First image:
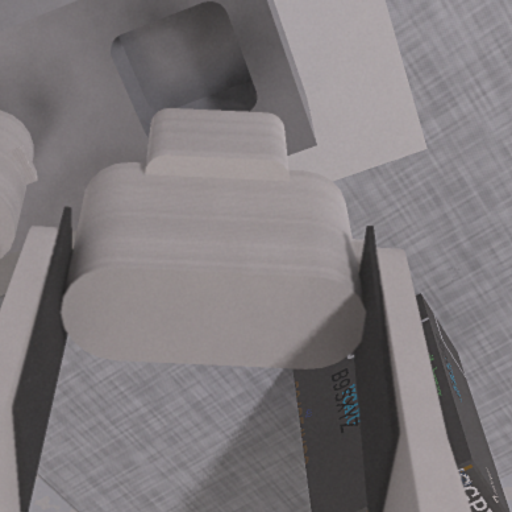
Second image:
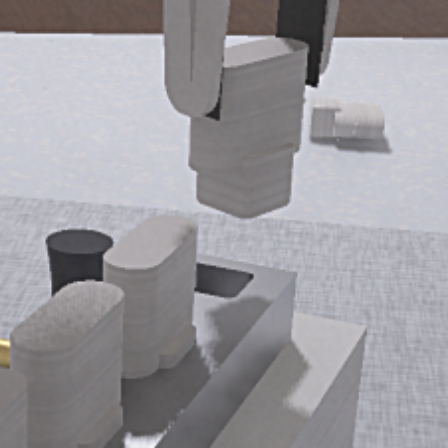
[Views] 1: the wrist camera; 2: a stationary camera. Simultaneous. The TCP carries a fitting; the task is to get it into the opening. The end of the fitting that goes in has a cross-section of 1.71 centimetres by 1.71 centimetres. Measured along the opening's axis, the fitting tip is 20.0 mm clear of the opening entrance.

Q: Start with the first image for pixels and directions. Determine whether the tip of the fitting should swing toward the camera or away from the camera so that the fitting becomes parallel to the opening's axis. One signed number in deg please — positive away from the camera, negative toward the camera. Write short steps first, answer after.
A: Tip at (215, 169)
30 mm back along its center line: (214, 292)
If it were straight, that would be at (221, 293)
The difference has a component of 0.4 px toward the camera
At about 7.72 px/mm, that's 0.4 / 7.72 = 0.1 mm
Its back end leans asin(0.1 / 30) = 0° that way
Final answer: 0

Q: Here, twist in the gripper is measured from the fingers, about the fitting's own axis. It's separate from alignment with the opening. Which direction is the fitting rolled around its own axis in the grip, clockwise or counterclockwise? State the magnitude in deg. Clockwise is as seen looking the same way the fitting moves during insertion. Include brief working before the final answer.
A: Across its tip, its midline runs from (153, 166) to (276, 172)
Square in the fingers, that would run from (153, 166) to (276, 172)
So it's rolled about 0°
Final answer: 0°

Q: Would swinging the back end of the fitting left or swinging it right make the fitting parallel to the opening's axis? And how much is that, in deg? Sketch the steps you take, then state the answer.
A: Tip at (215, 169)
30 mm back along its center line: (214, 292)
If it were straight, that would be at (221, 293)
The difference has a component of 7.3 px left
At about 9.09 px/mm, that's 7.3 / 9.09 = 0.8 mm
Its back end leans asin(0.8 / 30) = 2° that way, so its tip points right
Final answer: 2° right

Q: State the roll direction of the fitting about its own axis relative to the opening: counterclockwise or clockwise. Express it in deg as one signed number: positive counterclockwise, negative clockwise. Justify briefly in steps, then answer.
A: Across its tip, its midline runs from (153, 166) to (276, 172)
Matched to the opening, that would run from (157, 189) to (273, 149)
So it's rolled about 24° clockwise
Final answer: -24

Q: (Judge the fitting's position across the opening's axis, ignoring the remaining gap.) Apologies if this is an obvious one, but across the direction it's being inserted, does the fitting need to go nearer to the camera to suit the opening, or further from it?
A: nearer

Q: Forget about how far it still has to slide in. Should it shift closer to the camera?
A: Yes
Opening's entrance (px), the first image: (184, 74)
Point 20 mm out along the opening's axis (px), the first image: (185, 135)
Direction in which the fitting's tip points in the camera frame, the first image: [0.02, -0.61, 0.80]
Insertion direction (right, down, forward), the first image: [-0.01, -0.61, 0.80]
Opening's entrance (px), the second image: (211, 279)
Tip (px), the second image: (243, 202)
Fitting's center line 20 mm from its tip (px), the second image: (247, 119)
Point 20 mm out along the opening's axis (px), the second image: (216, 200)
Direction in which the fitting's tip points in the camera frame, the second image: [-0.05, 0.88, 0.47]
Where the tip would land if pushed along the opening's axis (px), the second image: (237, 281)
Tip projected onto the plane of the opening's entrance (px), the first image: (211, 106)

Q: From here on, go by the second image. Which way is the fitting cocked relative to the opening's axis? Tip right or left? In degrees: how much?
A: 1° right

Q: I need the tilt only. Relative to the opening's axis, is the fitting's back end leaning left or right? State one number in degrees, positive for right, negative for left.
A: -1
